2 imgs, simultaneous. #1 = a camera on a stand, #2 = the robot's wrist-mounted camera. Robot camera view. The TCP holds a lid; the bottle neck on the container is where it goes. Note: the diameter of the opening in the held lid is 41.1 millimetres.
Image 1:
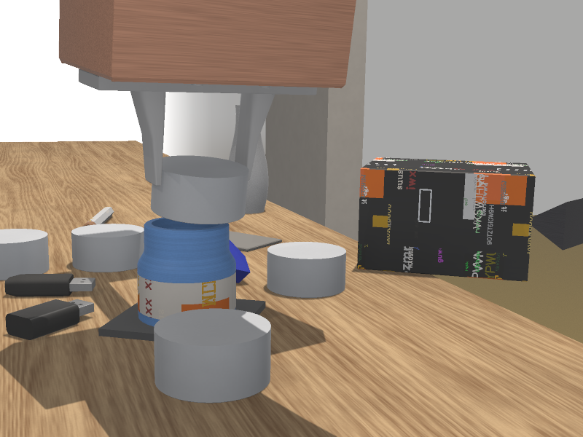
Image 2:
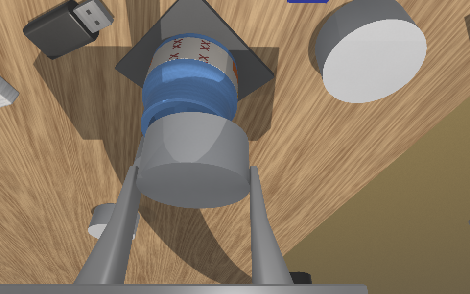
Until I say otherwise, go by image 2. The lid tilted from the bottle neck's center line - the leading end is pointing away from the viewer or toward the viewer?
toward
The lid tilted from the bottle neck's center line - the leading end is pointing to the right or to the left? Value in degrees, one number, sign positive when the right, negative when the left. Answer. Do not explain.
-2
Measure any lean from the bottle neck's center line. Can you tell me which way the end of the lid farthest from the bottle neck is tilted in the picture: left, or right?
Right
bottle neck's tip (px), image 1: (186, 222)
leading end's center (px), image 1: (198, 210)
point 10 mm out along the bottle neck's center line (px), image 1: (186, 202)
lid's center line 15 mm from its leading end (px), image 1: (200, 180)
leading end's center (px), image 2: (197, 143)
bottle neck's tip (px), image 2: (185, 133)
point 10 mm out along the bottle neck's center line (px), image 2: (182, 150)
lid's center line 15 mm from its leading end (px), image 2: (195, 173)
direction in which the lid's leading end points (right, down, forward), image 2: [0.00, -0.85, 0.53]
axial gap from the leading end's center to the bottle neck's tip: 6 mm
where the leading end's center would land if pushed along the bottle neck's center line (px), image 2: (198, 134)
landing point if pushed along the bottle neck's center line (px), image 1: (198, 221)
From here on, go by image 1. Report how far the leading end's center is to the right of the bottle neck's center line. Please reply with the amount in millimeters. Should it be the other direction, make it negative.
5
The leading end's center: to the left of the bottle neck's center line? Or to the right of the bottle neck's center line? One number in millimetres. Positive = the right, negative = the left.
5
